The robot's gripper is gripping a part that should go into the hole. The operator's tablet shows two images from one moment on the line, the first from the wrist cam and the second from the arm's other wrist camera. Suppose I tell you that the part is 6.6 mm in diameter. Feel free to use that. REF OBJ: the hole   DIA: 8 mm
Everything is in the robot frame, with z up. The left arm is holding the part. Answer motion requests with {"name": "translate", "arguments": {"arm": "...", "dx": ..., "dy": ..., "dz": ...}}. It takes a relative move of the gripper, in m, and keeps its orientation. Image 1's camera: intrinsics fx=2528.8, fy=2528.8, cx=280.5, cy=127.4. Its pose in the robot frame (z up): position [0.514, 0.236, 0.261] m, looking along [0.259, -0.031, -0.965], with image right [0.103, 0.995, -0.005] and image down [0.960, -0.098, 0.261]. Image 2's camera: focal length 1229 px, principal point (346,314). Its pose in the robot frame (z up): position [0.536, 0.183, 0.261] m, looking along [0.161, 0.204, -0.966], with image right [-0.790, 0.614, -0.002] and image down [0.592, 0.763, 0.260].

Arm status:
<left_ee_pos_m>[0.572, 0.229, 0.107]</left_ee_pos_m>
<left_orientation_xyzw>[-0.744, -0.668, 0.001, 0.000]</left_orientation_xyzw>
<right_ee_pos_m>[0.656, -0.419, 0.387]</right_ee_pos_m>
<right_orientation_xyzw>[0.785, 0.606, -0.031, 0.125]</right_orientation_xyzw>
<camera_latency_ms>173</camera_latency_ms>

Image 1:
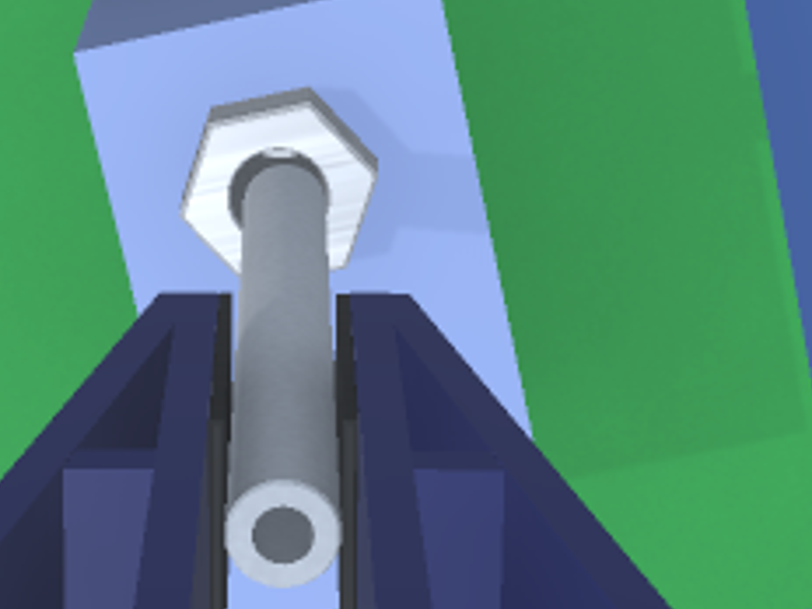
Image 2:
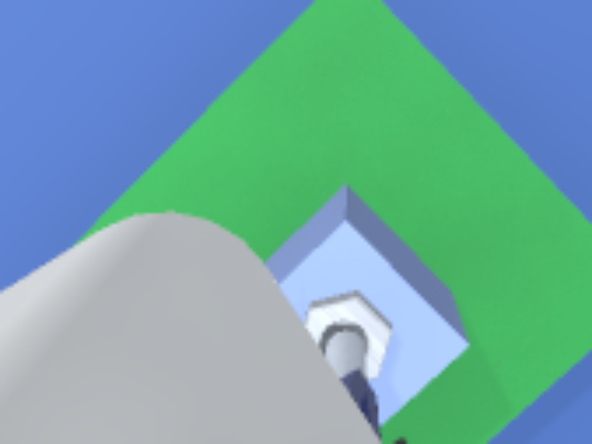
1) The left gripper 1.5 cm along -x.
{"name": "translate", "arguments": {"arm": "left", "dx": -0.015, "dy": 0.000, "dz": 0.000}}
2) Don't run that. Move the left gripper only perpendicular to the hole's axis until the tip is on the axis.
{"name": "translate", "arguments": {"arm": "left", "dx": 0.000, "dy": 0.000, "dz": 0.000}}
